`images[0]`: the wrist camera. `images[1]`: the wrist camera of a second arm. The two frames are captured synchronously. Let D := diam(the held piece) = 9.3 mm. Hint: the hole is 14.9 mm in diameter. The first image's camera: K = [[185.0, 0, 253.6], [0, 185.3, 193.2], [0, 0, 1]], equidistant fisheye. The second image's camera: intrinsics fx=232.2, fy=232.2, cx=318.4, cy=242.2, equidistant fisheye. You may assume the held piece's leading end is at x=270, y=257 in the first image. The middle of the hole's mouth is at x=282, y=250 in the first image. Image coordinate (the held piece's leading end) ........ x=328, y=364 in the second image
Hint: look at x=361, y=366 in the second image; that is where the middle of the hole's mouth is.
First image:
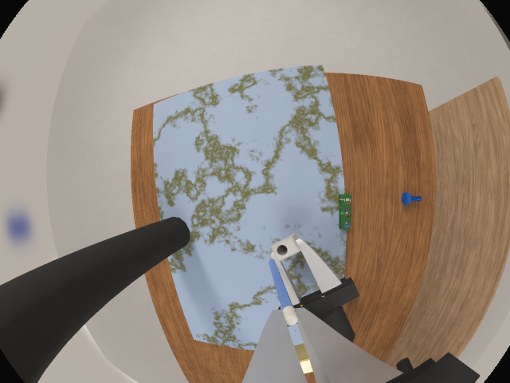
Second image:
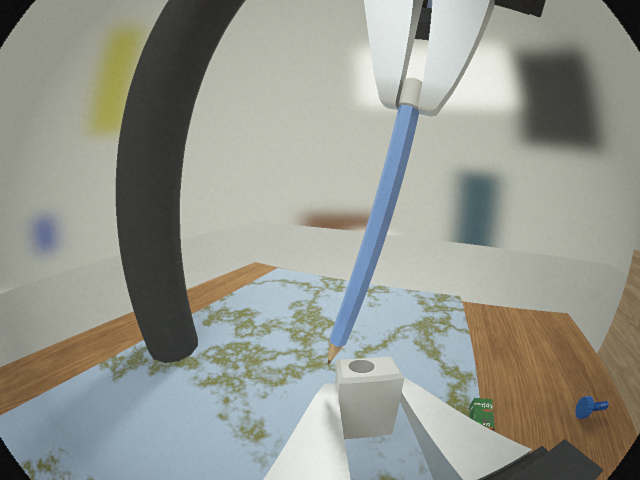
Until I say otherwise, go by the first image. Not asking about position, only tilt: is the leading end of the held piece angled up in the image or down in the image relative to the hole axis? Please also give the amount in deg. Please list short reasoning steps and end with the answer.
Leading end at x=270, y=257
50 mm back along its center line: x=275, y=271
If it were straight, that would be at x=260, y=267
The difference has a component of 3.9 px down in the image
At about 0.82 px/mm, that's 3.9 / 0.82 = 4.8 mm
Its back end leans asin(4.8 / 50) = 6° that way, so its leading end points up in the image
=> 6 deg up
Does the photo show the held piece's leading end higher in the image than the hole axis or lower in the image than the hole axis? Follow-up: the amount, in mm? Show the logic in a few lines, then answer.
Leading end at x=270, y=257, hole at x=282, y=250
Gap along the axis ≈ 3.6 mm
Pushed straight in, it lands at x=271, y=257
Its miss has a component of 7.5 px down in the image
Scale that way ≈ 0.69 px/mm
Offset = 7.5 / 0.69 = 10.9 mm
=> 10.9 mm lower
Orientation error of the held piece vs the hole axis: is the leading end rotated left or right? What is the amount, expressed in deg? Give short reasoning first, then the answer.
Leading end at x=270, y=257
50 mm back along its center line: x=275, y=271
If it were straight, that would be at x=260, y=267
The difference has a component of 14.2 px right
At about 0.86 px/mm, that's 14.2 / 0.86 = 16.5 mm
Its back end leans asin(16.5 / 50) = 19° that way, so its leading end points left
=> 19 deg left
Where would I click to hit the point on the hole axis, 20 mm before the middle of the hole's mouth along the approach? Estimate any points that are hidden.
x=279, y=253
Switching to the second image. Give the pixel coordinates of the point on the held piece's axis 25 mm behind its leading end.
x=342, y=329
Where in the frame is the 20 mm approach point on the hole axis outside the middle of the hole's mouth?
x=363, y=334
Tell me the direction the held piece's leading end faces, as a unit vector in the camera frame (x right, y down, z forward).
[-0.25, 0.93, 0.26]
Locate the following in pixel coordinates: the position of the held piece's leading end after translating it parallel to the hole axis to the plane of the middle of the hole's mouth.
x=328, y=369
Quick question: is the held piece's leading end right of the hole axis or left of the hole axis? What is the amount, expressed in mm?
18.4 mm left
